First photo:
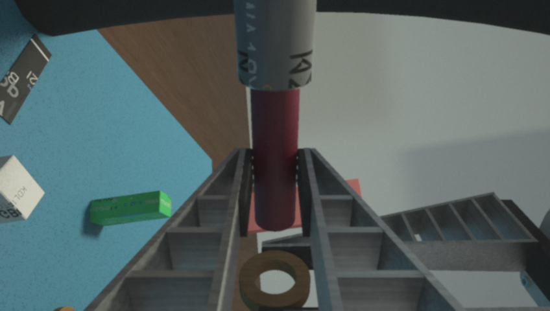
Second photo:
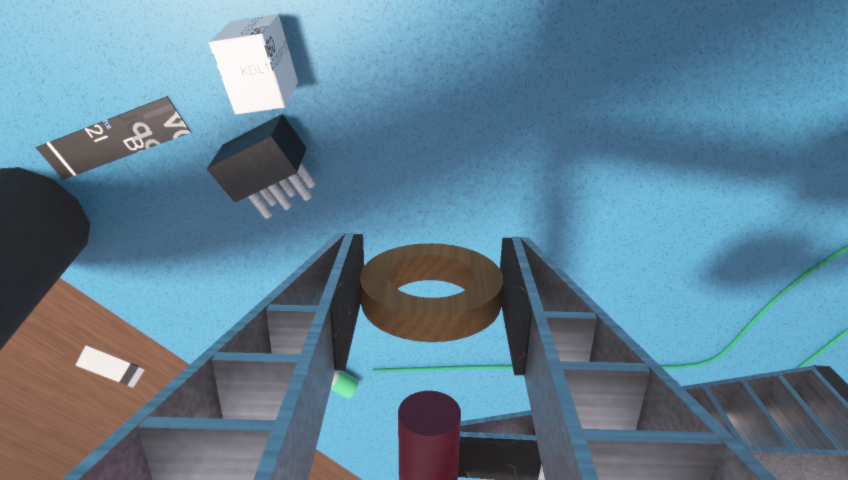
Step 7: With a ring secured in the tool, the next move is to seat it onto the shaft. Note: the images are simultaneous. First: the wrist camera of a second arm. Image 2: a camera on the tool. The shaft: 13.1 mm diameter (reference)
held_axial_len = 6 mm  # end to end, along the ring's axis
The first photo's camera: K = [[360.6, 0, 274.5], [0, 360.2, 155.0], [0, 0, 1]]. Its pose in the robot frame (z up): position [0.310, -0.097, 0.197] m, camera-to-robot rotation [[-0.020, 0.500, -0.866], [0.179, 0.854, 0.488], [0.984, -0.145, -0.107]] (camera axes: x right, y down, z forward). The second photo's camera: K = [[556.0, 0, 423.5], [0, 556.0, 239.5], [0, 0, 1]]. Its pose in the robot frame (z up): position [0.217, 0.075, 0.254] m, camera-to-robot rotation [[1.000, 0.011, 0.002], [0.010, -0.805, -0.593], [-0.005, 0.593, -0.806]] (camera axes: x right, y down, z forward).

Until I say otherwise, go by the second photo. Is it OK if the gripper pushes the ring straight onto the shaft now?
Yes. It's lined up and straight, so slide it straight on.
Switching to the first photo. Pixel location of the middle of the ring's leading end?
(274,275)
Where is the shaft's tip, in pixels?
(275,217)
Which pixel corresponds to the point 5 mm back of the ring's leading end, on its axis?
(274,285)
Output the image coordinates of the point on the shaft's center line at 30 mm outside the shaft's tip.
(275,282)
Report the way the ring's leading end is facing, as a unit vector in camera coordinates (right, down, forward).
[0.00, -0.86, -0.50]
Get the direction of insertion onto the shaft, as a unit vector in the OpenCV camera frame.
[0.00, -0.87, -0.50]
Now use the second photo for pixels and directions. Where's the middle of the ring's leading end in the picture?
(431,301)
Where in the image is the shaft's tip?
(429,412)
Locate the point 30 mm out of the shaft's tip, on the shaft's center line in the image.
(431,287)
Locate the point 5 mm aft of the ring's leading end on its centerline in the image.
(431,278)
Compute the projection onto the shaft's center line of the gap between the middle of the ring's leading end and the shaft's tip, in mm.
27.0
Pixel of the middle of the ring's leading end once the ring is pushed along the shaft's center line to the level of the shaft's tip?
(428,411)
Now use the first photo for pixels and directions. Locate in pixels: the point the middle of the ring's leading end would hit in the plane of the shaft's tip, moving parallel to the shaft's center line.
(274,217)
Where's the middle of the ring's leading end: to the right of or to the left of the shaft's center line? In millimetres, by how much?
0.1 mm left
